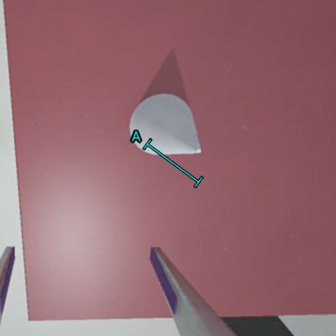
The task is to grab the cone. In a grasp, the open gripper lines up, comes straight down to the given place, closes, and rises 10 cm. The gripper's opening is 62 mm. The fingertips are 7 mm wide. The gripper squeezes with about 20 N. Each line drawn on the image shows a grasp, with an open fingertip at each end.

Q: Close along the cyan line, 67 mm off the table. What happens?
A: The fingers miss it, and close on air.
